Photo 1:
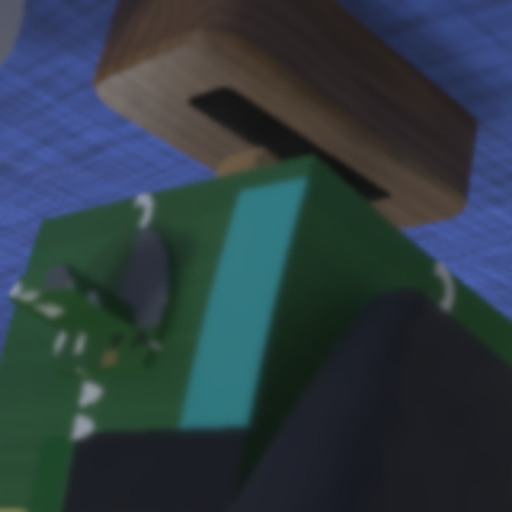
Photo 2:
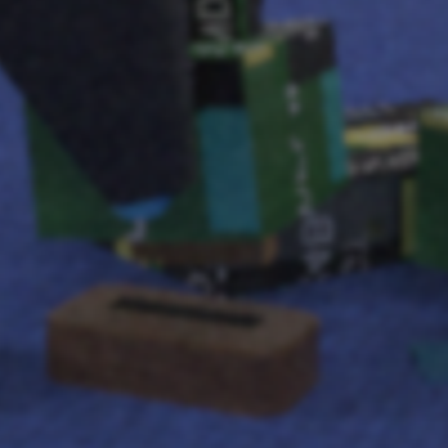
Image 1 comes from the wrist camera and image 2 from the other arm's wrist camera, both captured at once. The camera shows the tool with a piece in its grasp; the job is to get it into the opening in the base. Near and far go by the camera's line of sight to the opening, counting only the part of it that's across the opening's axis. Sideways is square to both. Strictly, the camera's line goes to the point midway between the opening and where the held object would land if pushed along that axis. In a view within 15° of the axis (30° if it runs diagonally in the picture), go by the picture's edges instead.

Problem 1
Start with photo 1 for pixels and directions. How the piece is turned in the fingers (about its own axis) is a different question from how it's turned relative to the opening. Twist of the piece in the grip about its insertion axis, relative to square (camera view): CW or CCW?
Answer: CW
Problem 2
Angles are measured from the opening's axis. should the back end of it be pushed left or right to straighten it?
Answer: right
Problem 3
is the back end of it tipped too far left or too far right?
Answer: left
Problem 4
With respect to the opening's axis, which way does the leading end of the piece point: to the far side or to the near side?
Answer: Far side
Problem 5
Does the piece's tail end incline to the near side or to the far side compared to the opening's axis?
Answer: Near side
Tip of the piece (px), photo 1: (321, 215)
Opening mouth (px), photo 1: (293, 151)
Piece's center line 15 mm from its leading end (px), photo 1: (288, 352)
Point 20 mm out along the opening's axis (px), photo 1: (264, 332)
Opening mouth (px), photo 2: (185, 312)
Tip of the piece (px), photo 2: (203, 259)
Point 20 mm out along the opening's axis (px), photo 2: (186, 200)
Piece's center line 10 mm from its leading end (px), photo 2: (197, 204)
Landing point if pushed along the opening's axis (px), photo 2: (203, 303)
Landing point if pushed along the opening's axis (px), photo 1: (334, 144)
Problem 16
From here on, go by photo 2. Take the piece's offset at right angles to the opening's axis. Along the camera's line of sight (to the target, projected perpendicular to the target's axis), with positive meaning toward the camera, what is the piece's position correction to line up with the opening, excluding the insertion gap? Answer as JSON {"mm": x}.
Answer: {"mm": 4.9}
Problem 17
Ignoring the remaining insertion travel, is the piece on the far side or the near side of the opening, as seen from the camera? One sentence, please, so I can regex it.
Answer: It is on the far side.
